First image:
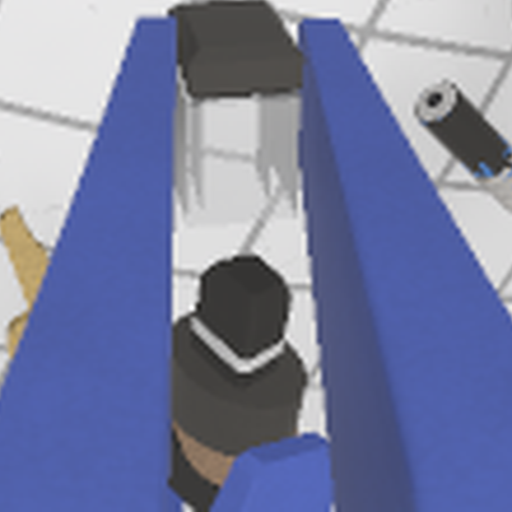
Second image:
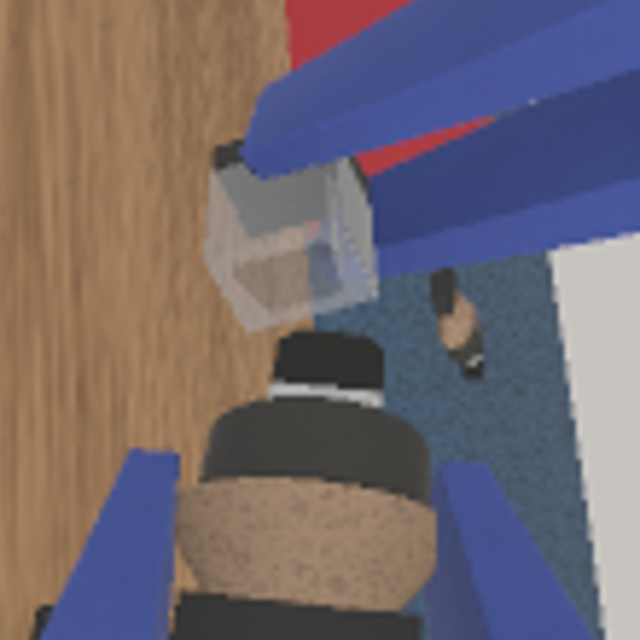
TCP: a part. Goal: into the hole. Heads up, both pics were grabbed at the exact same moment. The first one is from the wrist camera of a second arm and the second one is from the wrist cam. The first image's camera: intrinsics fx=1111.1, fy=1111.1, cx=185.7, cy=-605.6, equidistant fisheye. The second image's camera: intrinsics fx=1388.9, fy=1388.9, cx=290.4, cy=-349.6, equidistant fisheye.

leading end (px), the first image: (252, 272)
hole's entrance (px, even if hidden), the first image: (229, 188)
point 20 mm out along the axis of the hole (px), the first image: (226, 307)
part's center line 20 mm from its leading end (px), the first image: (233, 376)
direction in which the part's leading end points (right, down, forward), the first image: [0.10, -0.99, 0.10]
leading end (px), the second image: (330, 350)
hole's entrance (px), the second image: (291, 278)
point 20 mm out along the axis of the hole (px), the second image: (290, 399)
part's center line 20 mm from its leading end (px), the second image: (315, 477)
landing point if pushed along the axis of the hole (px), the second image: (328, 284)
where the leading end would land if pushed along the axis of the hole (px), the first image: (254, 201)
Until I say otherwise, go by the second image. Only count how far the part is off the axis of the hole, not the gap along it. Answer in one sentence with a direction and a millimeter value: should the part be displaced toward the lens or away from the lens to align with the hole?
It should be displaced 1.0 mm toward the lens.
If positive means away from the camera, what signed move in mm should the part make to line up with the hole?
-1.0 mm
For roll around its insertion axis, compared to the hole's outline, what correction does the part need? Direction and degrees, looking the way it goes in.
Counterclockwise 25°
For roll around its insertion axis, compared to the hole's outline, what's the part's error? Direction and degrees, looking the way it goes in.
Clockwise 25°
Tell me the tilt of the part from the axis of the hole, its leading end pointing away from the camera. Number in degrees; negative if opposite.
+3
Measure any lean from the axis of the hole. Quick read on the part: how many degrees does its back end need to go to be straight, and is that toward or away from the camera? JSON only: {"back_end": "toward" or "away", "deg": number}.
{"back_end": "away", "deg": 3}
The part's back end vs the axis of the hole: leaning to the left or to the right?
left
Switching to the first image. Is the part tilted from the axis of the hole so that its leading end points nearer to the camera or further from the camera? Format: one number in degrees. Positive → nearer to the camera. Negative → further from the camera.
+3
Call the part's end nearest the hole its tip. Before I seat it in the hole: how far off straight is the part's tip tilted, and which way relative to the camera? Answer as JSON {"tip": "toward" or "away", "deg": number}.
{"tip": "toward", "deg": 3}
